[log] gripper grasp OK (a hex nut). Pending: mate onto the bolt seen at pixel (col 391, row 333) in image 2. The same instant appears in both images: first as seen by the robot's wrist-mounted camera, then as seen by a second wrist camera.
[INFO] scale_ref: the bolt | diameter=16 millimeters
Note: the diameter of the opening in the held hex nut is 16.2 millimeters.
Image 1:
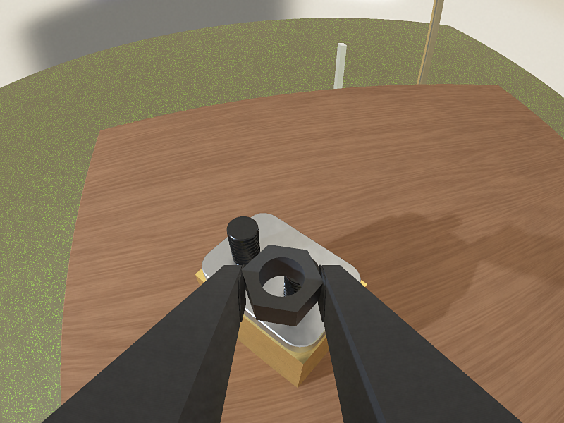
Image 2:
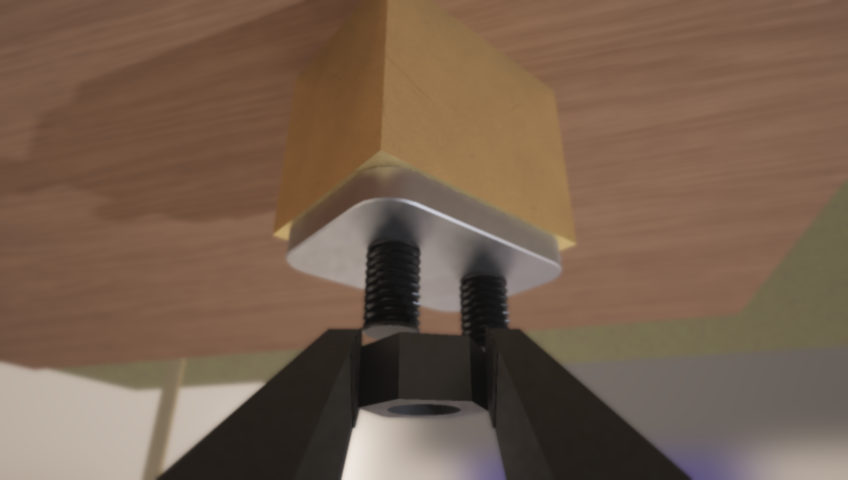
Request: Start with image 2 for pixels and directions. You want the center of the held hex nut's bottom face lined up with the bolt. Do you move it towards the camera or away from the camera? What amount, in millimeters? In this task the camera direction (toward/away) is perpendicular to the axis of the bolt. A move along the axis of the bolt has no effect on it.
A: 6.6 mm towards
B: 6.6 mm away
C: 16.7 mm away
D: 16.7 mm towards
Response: C

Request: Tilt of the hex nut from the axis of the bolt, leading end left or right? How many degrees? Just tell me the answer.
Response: 0°

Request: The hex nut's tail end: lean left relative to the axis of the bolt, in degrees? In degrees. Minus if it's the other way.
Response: 0
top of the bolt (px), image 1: (301, 269)
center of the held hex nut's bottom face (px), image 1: (281, 293)
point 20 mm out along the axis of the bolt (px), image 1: (304, 242)
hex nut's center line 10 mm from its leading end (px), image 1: (281, 281)
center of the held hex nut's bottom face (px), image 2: (424, 348)
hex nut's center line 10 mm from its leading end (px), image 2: (424, 393)
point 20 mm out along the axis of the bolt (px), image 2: (388, 411)
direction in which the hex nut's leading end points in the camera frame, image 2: [0.00, -0.89, 0.45]
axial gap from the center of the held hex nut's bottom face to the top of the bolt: 8.6 mm
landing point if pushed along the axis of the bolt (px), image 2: (424, 313)
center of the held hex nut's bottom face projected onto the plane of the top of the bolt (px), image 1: (281, 303)

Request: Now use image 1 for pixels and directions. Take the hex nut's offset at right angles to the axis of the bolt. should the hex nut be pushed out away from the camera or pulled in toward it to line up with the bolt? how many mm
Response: pushed out away from the camera, 17.0 mm

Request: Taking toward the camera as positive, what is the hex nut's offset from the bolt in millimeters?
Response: 17.0 mm
